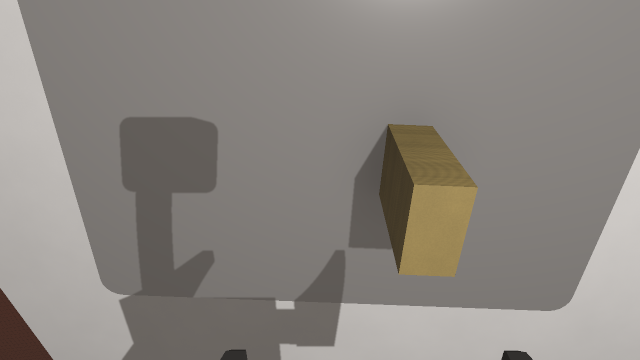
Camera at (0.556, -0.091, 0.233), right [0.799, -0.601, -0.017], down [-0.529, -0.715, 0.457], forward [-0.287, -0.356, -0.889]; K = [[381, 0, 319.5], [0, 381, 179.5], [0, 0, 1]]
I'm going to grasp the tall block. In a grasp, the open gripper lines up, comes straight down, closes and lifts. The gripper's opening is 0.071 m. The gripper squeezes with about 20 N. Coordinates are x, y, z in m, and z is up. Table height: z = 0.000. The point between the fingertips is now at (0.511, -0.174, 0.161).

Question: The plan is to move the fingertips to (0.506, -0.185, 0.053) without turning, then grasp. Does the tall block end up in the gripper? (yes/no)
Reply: no

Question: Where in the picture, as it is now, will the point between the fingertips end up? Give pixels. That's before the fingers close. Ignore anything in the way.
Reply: (355, 201)

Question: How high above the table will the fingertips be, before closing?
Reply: 0.053 m

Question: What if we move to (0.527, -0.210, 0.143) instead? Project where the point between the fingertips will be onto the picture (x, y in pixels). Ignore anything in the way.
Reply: (463, 353)

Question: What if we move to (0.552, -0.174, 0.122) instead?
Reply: (461, 210)
